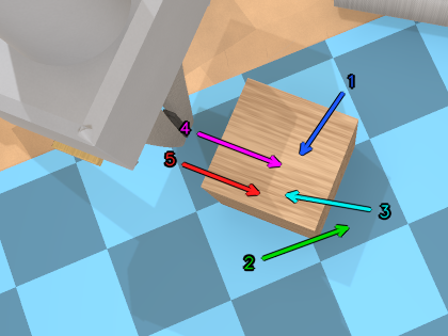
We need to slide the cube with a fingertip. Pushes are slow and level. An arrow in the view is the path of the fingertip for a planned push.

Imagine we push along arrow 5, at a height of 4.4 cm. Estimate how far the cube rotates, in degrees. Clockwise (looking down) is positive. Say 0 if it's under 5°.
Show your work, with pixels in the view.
The push goes from (183, 164) to (257, 192).
In the view, it goes mostly right.
The center of mass is at (284, 164). Projected to the push's height, it's at (283, 160).
The push's line passes below the center of mass.
Pushing right, below the center of mass, turns it counterclockwise.
Answer: -17
